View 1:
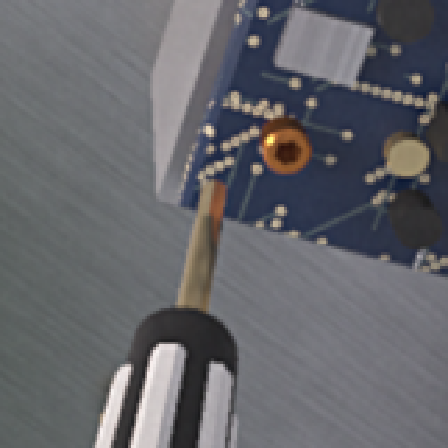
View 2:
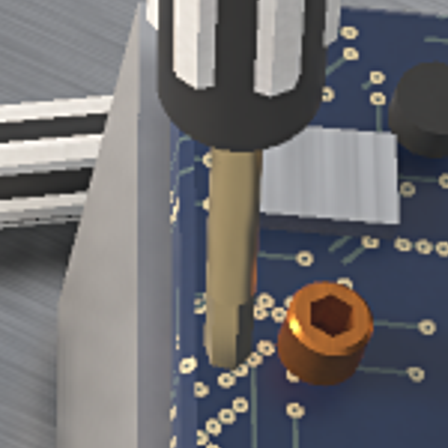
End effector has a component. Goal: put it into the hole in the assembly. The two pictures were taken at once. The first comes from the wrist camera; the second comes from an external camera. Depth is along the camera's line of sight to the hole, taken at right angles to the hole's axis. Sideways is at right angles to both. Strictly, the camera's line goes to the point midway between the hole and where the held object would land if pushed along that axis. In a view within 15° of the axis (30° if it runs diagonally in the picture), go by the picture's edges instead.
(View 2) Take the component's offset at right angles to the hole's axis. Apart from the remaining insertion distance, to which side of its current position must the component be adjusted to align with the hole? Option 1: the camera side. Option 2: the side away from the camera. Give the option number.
2

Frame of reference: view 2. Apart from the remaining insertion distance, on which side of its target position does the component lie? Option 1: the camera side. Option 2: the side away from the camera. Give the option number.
1

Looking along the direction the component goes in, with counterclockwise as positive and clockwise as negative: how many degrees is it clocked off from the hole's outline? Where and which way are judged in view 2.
15.9°

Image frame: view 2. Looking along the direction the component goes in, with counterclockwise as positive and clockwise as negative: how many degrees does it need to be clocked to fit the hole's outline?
-15.9°

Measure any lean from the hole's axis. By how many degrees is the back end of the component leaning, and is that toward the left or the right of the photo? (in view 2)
7.4°, toward the left.

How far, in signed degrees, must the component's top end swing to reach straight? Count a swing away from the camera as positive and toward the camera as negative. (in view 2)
+4.1°

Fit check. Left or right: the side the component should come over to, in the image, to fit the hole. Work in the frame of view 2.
Right

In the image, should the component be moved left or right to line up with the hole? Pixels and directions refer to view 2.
Right
